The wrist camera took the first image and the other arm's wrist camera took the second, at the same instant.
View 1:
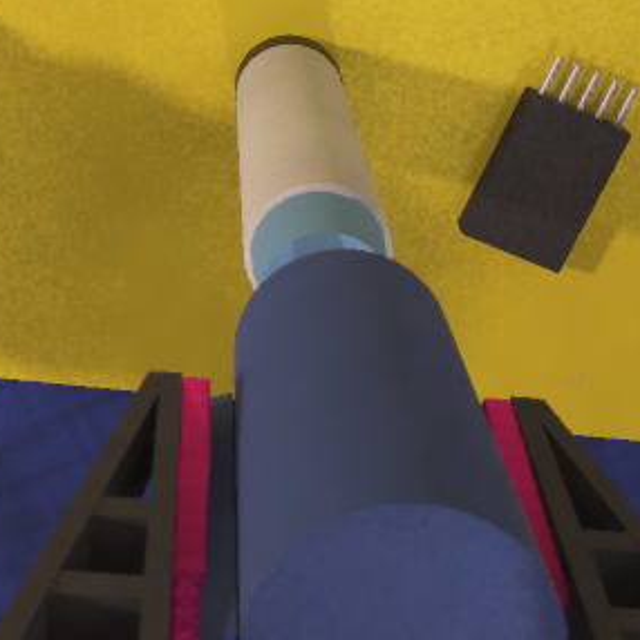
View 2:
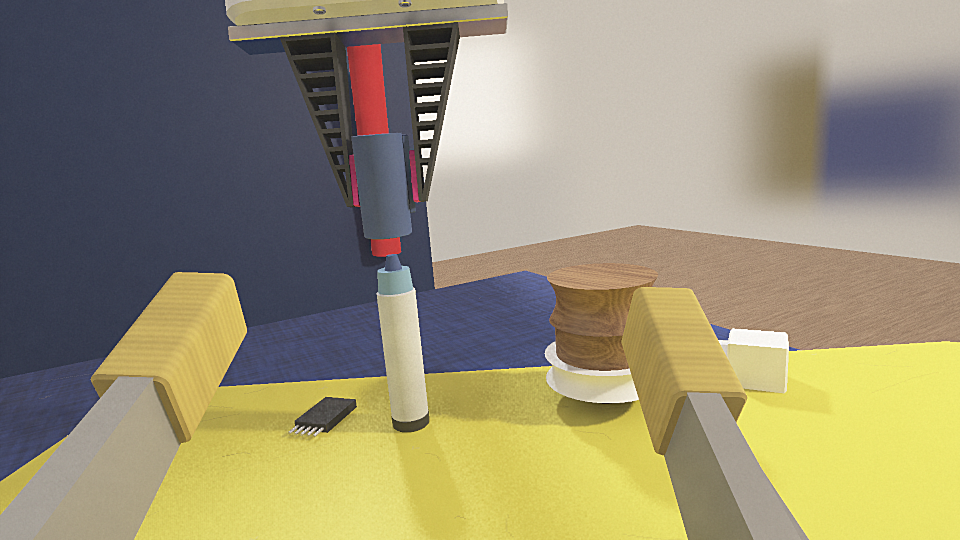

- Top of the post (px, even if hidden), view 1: (330, 320)
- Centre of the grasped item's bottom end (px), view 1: (341, 349)
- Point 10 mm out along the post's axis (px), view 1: (339, 369)
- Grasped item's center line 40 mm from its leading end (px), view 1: (397, 620)
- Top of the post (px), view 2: (391, 255)
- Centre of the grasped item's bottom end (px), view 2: (388, 234)
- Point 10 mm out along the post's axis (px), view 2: (389, 233)
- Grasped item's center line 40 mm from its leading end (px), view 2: (377, 142)
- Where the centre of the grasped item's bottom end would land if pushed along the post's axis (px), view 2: (390, 256)
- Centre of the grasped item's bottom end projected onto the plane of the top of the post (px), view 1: (332, 302)
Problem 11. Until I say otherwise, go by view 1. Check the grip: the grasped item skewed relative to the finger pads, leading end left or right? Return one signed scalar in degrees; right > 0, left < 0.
0
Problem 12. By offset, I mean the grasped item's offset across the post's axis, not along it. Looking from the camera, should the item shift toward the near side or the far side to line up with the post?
Far side
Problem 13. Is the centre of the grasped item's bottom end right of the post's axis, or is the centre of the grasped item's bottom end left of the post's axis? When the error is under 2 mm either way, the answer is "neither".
neither
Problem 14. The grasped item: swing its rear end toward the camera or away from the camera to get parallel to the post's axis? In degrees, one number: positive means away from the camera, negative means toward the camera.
3
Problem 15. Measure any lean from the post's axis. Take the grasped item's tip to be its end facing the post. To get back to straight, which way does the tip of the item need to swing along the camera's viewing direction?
Toward the camera
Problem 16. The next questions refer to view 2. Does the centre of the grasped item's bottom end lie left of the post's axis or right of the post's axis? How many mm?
0 mm
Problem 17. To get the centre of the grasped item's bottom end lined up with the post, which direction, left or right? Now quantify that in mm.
0 mm
